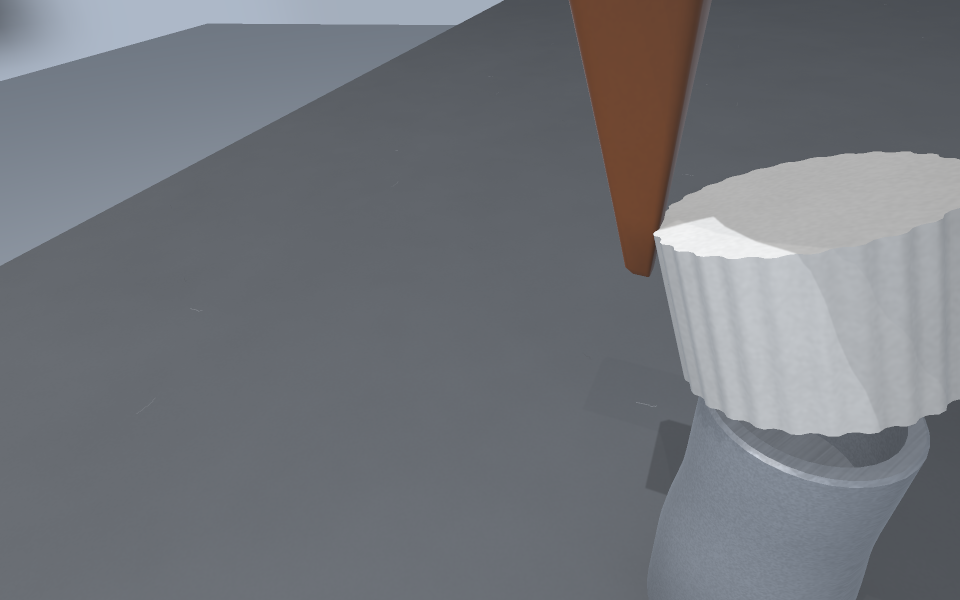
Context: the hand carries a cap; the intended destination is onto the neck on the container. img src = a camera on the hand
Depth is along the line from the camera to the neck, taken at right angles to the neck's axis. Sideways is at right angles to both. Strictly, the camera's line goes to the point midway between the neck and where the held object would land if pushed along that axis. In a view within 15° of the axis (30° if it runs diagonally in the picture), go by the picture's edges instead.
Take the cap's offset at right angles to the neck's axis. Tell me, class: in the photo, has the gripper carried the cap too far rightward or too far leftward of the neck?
It has carried it too far leftward.

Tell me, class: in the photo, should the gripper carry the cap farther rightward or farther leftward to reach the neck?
It should carry it farther rightward.

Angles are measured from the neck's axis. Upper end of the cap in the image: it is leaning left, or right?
left

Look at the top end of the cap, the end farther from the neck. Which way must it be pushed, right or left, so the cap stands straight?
Right

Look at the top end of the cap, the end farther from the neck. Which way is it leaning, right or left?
Left

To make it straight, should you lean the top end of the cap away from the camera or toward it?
toward

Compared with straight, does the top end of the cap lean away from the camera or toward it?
away

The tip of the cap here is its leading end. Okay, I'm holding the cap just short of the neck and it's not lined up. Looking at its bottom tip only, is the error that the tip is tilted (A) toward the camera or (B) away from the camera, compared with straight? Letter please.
A

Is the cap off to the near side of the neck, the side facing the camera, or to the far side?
far

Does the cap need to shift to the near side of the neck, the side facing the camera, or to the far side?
near

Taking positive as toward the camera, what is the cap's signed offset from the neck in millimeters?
-1.3 mm
